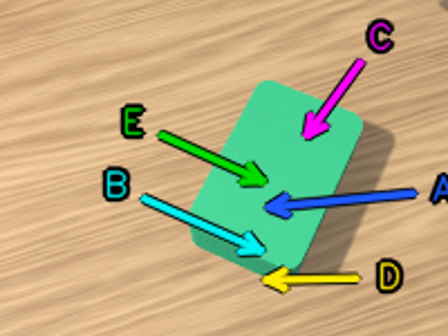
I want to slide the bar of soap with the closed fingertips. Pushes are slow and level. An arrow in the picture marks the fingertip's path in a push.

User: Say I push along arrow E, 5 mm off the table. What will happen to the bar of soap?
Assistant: It slides along with almost no turn.
